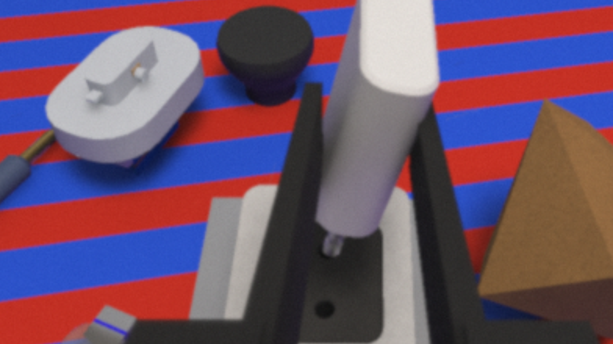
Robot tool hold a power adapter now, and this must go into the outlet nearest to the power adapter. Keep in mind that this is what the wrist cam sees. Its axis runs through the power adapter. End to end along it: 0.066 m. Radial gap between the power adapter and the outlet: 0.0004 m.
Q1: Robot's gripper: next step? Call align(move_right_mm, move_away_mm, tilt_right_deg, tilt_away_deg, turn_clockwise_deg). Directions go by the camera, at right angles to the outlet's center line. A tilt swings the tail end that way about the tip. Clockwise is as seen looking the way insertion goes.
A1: align(-2.4, -3.3, -13, 1, 0)
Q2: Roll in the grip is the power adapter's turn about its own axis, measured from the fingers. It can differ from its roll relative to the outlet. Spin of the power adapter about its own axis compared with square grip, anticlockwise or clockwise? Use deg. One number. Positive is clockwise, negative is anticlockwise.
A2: 0
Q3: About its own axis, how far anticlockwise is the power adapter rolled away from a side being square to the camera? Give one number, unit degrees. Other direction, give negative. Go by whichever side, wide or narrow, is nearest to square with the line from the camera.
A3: 13
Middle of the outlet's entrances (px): (326, 278)
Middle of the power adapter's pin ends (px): (332, 219)
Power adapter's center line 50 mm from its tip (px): (379, 82)
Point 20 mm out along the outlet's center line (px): (323, 236)
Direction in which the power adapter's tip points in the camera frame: [-0.25, 0.67, 0.70]
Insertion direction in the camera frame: [-0.03, 0.70, 0.72]
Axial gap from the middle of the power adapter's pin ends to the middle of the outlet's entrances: 2.26 cm
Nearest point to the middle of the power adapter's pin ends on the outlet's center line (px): (323, 230)
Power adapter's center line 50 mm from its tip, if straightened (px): (326, 76)
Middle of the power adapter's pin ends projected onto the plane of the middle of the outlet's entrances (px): (334, 268)
